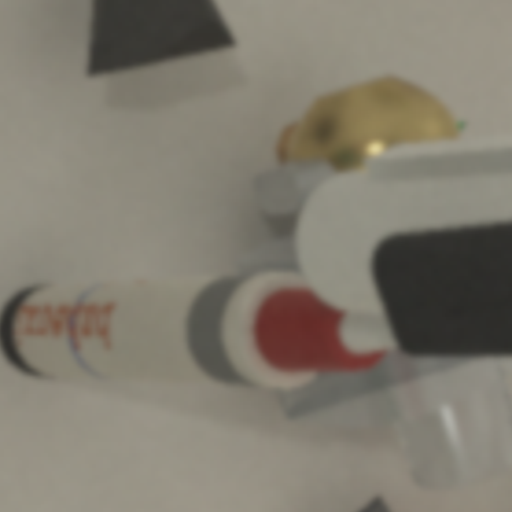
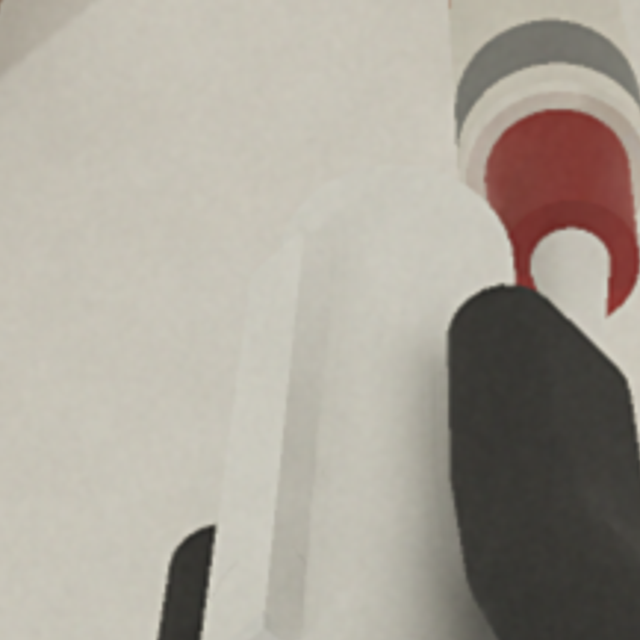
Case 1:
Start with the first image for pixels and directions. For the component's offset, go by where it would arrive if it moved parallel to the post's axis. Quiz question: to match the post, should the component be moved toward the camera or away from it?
Away from it

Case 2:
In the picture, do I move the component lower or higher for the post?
Move it lower in the picture.
